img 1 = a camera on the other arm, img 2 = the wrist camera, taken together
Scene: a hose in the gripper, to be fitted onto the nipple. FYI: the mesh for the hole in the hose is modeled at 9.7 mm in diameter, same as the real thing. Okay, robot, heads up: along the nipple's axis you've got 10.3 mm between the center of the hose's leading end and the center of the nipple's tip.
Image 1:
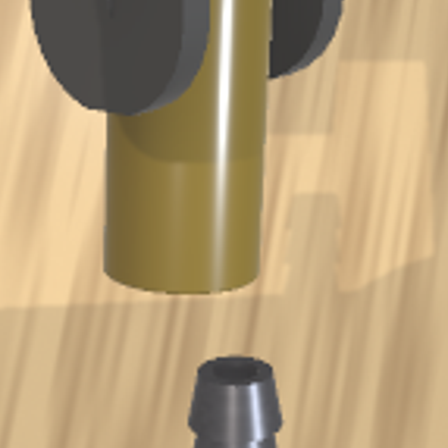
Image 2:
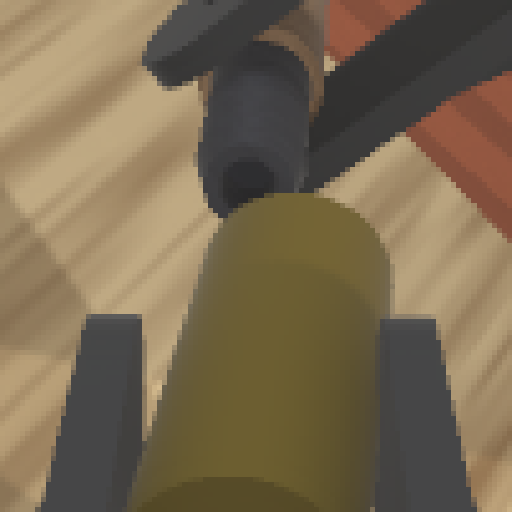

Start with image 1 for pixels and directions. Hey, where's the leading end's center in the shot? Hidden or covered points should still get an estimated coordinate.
(181, 272)
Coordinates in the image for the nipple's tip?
(235, 370)
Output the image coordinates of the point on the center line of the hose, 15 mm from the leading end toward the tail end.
(186, 113)
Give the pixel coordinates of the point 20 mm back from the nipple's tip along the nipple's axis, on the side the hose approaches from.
(235, 168)
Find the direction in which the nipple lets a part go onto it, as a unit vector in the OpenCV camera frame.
[0.00, 0.97, 0.24]
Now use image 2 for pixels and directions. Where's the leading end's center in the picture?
(297, 280)
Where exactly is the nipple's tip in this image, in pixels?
(248, 186)
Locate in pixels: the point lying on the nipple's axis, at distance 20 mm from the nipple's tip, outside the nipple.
(233, 301)
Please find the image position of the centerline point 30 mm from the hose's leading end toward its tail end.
(252, 504)
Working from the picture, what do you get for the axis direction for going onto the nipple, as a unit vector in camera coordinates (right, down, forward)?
[0.01, -0.22, 0.98]
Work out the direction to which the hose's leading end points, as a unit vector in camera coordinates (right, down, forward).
[0.08, -0.22, 0.97]
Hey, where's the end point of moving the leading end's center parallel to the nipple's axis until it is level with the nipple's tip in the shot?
(301, 222)
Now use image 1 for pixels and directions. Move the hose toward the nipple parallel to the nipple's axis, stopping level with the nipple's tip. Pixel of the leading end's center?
(182, 376)
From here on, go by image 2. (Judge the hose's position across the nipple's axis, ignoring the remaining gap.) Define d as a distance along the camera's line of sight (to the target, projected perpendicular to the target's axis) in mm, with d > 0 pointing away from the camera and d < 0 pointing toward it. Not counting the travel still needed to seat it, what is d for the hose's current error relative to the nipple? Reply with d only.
2.7
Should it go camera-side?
Yes.
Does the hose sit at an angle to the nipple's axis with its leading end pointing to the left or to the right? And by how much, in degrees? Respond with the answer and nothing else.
Right, 4 degrees
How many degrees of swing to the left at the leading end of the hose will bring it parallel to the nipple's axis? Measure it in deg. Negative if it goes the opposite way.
4
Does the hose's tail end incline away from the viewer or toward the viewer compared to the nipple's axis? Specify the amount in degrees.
0 degrees
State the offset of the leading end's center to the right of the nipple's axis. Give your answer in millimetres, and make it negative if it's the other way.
4.5
